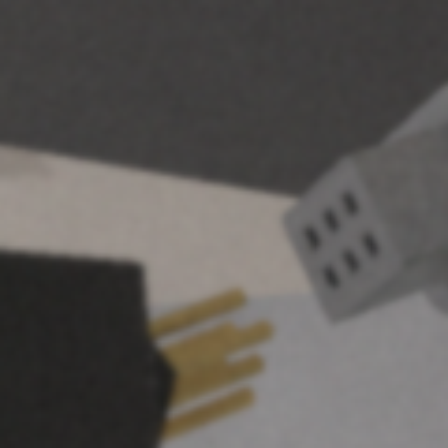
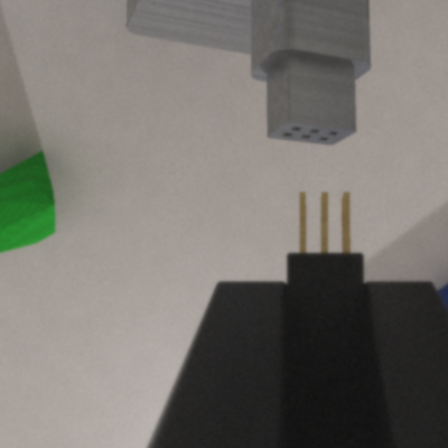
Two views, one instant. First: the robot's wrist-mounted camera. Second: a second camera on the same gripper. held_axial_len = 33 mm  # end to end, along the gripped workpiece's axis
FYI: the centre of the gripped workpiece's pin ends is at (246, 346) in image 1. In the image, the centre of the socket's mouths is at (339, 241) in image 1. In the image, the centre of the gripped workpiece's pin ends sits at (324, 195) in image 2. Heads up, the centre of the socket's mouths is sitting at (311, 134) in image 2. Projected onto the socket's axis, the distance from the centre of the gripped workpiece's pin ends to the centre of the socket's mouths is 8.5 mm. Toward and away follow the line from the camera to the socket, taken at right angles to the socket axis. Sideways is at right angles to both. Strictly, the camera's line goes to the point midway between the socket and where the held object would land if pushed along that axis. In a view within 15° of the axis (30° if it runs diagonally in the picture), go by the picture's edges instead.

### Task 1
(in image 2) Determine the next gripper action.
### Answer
Turn the gripped workpiece 25.1 degrees clockwise, as seen from its rear end. Move the gripped workpiece 1 mm left and 3 mm farther from the camera. Then slide it straight in.
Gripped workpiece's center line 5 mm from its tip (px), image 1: (171, 376)
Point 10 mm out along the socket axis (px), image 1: (194, 294)
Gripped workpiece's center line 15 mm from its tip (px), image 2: (324, 322)
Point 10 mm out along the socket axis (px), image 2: (312, 213)
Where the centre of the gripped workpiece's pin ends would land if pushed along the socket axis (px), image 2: (322, 126)
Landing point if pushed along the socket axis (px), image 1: (370, 299)
